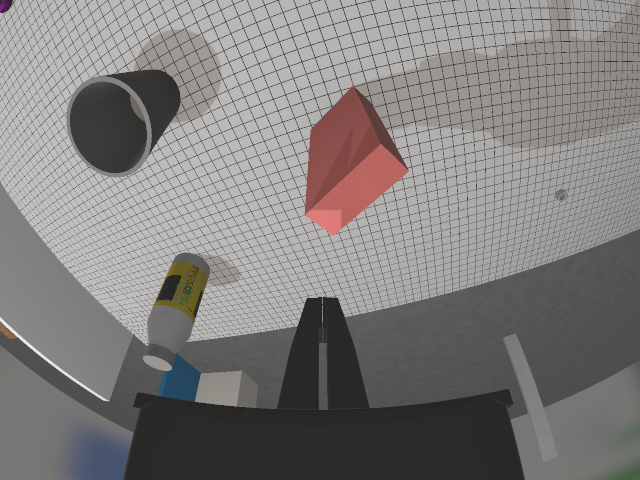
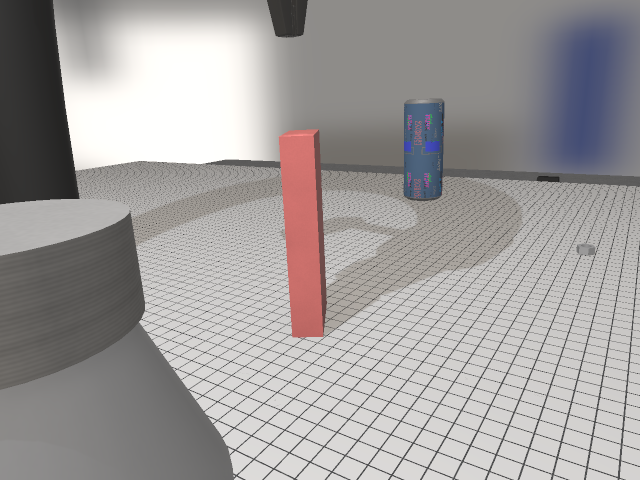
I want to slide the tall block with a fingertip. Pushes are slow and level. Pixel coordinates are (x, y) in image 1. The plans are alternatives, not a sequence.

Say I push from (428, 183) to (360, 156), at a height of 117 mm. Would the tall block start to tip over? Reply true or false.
true

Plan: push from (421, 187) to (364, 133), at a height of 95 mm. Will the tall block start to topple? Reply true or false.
true
